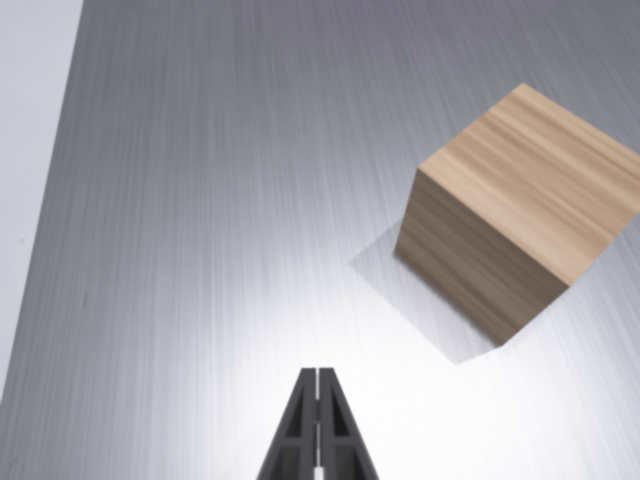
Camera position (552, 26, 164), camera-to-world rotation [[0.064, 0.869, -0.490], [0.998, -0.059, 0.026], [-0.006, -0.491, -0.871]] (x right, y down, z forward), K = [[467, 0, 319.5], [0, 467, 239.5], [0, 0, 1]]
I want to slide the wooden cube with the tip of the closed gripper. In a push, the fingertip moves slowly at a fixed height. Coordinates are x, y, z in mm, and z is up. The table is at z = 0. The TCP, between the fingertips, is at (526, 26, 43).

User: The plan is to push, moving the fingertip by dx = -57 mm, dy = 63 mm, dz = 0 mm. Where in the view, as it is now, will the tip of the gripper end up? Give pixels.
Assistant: (505, 190)

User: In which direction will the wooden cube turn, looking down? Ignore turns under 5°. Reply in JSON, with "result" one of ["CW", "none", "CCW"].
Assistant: {"result": "CW"}
